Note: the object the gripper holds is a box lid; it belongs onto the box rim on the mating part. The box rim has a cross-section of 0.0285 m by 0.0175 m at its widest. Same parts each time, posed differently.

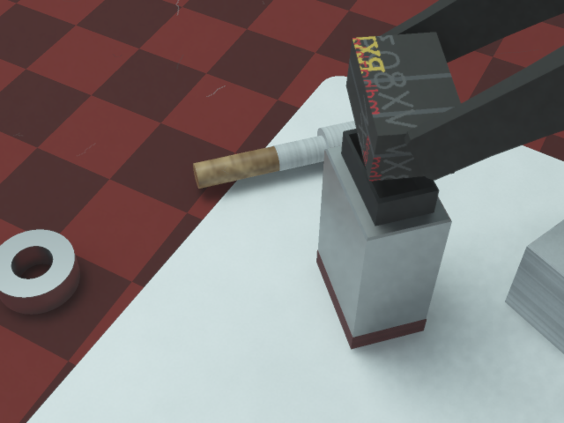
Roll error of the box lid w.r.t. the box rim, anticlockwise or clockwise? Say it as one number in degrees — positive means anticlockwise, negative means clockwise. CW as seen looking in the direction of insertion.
-9
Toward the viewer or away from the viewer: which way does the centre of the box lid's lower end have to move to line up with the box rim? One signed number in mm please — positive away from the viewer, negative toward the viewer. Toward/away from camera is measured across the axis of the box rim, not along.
-2
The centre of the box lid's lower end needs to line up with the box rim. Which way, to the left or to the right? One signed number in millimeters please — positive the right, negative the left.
-1
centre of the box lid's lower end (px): [397, 128]
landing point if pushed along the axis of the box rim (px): [393, 154]

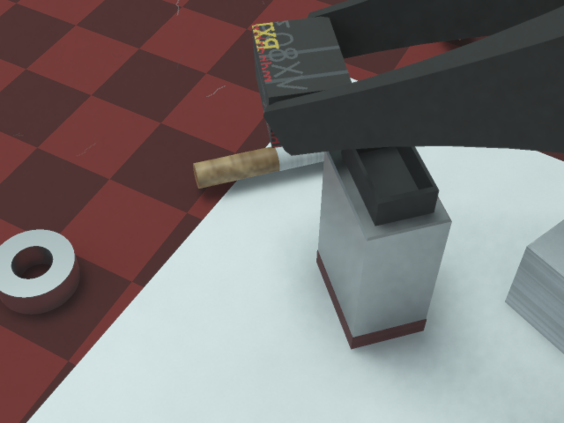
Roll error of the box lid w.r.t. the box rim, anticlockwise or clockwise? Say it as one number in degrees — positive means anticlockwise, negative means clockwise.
-7
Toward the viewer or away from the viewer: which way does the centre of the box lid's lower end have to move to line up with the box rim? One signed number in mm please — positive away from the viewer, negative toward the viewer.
-17
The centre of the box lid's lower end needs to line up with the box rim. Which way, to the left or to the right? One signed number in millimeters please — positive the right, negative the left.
26
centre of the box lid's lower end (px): [301, 105]
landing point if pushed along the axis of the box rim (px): [301, 109]

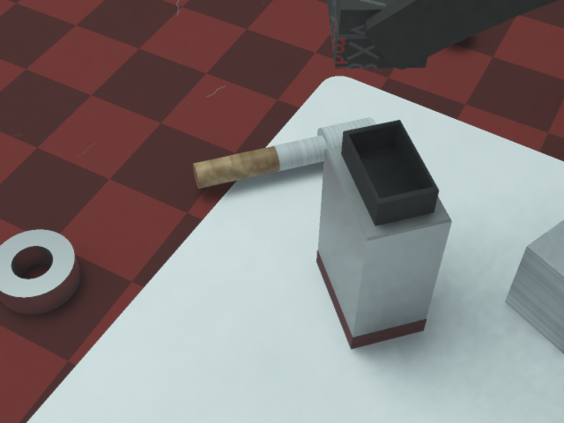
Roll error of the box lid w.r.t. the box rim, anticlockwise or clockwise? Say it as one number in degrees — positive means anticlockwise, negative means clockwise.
-14
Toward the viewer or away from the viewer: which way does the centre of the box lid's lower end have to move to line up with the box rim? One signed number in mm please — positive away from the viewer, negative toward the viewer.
-16
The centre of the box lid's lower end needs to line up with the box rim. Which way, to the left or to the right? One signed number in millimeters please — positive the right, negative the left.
9
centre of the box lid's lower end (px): [372, 25]
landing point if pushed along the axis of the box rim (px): [362, 116]

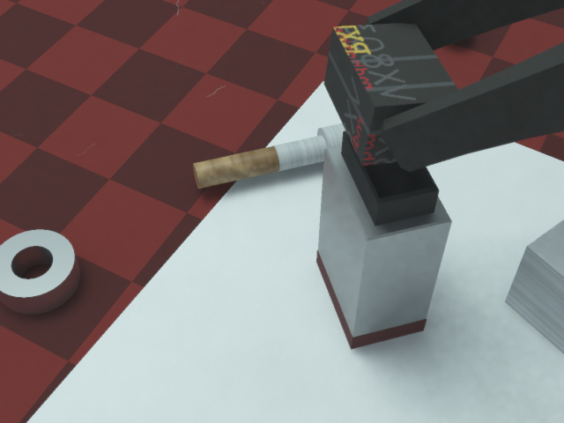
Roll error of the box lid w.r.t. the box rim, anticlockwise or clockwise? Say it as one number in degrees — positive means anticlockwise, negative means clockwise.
-2
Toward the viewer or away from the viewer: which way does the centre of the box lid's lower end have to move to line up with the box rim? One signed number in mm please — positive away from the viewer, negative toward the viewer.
2
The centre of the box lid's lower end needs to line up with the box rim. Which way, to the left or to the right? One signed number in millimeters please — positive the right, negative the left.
3
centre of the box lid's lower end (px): [382, 120]
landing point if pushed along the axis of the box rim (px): [376, 162]

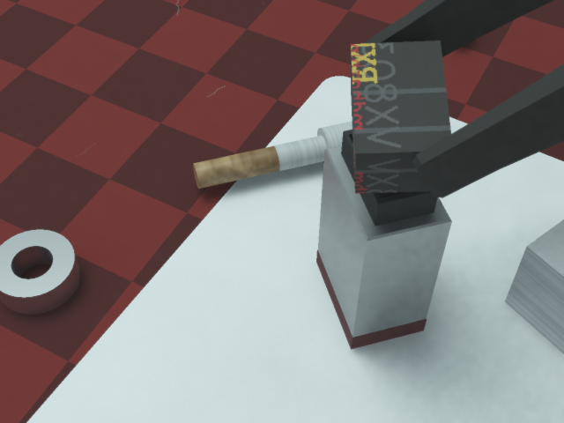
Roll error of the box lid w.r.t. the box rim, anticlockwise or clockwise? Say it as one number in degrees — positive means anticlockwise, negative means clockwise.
-17
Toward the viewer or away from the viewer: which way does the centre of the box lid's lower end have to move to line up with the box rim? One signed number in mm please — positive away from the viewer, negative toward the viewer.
4
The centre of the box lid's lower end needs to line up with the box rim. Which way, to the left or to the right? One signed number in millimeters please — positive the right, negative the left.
-1
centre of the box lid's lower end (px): [395, 138]
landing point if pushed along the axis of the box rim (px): [390, 170]

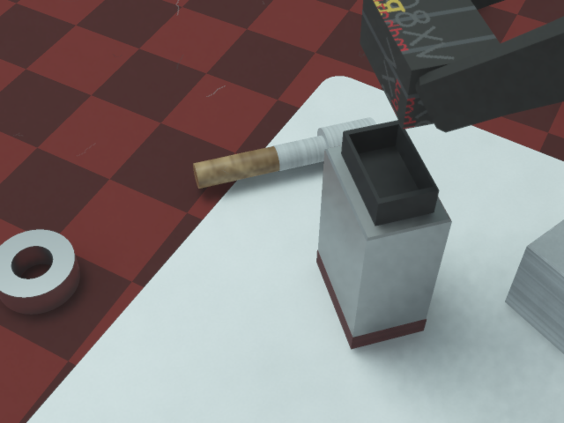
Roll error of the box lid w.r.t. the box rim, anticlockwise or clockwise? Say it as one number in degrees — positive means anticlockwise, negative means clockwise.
-2
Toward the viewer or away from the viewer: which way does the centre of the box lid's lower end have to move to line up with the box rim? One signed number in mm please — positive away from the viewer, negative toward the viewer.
-3
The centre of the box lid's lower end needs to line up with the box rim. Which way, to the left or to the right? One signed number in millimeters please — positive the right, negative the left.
-5
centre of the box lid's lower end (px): [422, 77]
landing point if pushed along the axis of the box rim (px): [408, 156]

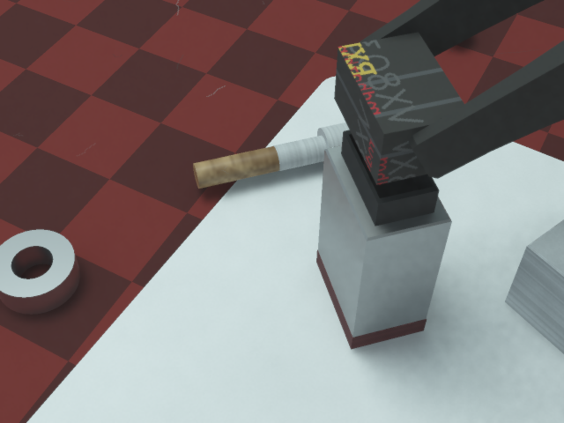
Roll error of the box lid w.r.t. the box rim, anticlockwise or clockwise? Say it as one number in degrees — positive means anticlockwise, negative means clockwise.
0
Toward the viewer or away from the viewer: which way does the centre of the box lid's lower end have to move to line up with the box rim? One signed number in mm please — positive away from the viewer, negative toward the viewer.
0
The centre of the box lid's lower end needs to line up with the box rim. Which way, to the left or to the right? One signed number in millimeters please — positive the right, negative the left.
0
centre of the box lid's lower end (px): [394, 132]
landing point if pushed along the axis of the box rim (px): [389, 159]

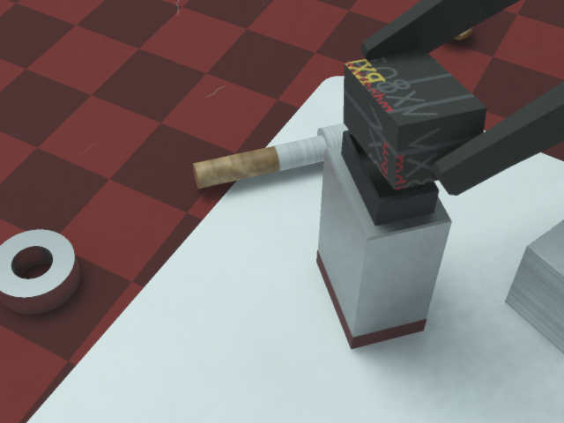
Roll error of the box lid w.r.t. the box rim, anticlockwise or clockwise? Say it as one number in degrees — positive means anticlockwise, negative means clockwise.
2
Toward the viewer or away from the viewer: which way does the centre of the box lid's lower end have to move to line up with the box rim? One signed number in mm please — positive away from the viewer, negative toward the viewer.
6
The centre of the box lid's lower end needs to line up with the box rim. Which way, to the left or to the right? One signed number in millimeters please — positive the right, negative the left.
-4
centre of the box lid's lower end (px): [407, 146]
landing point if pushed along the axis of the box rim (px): [401, 178]
